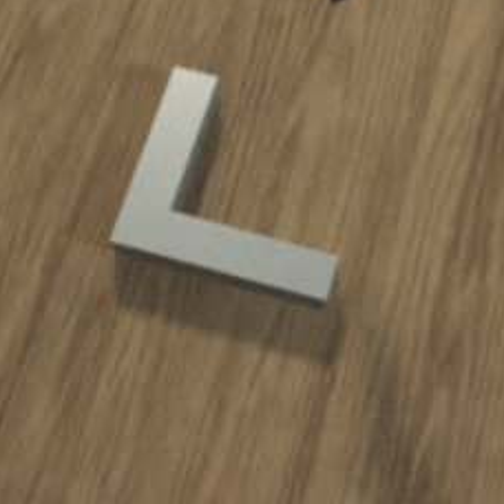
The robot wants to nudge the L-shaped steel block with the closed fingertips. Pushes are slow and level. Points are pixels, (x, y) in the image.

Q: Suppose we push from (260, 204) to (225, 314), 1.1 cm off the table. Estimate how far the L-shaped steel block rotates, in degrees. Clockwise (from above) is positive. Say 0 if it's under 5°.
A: 34
